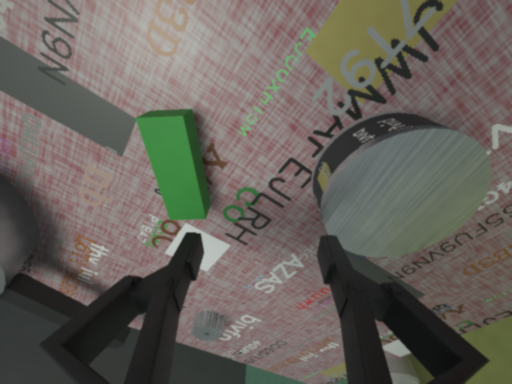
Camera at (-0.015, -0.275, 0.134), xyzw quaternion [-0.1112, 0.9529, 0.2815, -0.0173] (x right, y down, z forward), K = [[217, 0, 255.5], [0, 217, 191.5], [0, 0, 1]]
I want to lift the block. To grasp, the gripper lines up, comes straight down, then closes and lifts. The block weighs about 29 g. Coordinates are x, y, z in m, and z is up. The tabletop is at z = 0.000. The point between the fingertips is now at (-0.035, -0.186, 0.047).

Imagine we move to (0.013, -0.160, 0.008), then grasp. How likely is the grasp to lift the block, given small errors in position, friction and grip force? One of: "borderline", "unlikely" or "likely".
borderline
